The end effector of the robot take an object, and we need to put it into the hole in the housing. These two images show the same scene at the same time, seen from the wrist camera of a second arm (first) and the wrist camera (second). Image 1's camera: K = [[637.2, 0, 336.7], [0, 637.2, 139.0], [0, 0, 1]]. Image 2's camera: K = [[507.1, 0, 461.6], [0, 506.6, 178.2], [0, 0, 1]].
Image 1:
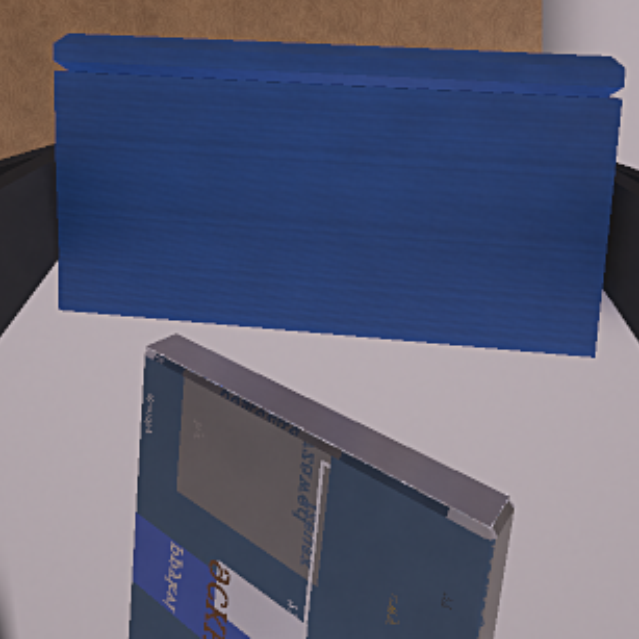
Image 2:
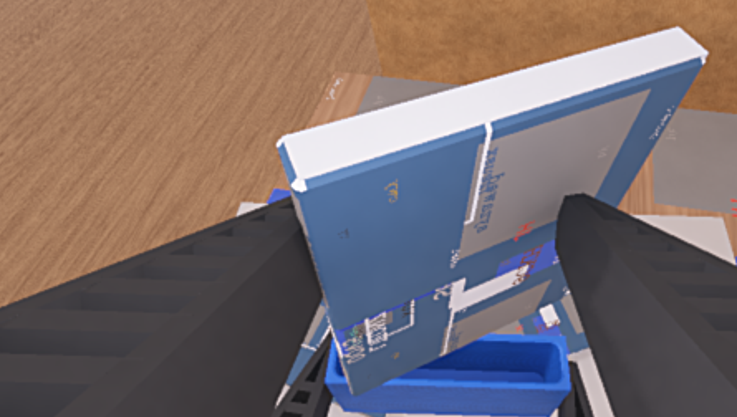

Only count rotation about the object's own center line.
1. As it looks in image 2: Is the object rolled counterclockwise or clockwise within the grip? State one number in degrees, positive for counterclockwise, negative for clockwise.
28
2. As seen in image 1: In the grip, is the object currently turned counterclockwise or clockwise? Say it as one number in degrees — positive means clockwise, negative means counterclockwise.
28
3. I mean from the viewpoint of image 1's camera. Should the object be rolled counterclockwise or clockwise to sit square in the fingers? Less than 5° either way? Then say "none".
Counterclockwise
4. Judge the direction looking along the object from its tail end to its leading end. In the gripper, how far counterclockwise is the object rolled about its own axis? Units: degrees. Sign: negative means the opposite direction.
28
